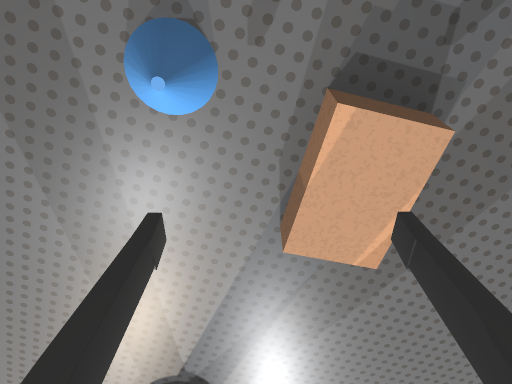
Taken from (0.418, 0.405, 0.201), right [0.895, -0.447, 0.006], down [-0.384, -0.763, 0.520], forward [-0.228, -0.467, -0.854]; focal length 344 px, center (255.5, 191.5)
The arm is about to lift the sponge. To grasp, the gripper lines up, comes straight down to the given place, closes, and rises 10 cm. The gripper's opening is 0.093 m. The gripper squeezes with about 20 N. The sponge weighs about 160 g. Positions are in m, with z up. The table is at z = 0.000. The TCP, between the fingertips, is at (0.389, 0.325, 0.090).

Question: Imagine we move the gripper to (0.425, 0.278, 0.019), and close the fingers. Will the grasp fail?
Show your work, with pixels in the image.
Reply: Open fingertips: (281, 190) and (431, 189)
Their height above the table: 0.019 m
Way in: clear.
The fingers overlap it by 0.010 m from their tips.
Width at the pads: 0.071 m
Once gripped, the pads press on it about 15° from head-on.
Weight: about 160 g
Center of mass: (354, 186), 0.000 m horizontally from the middle of where it's gripped
The pads can hold that.
Answer: No.

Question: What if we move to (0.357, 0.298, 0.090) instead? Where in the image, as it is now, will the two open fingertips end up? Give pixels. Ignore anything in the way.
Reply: (139, 293) and (340, 292)

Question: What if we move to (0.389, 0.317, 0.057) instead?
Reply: (187, 197) and (374, 196)

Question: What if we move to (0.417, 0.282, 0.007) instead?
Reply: (266, 181) and (408, 181)

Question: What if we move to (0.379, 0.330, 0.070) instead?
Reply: (148, 200) and (353, 199)
